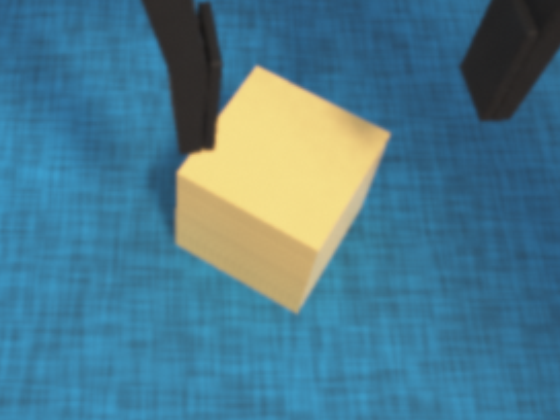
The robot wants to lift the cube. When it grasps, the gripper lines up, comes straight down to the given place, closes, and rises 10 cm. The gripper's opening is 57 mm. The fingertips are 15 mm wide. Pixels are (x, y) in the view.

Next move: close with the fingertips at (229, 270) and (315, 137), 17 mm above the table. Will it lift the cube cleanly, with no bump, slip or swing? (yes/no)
yes
